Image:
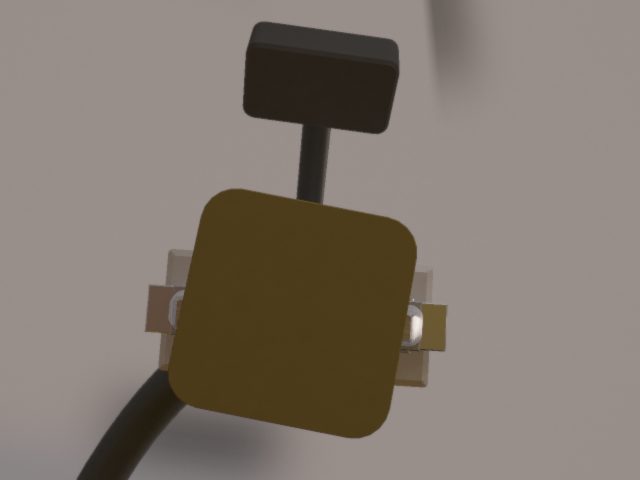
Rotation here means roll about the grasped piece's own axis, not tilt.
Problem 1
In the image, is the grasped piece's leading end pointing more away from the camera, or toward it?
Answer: Toward
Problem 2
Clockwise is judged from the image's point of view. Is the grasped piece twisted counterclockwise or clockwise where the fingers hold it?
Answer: Clockwise
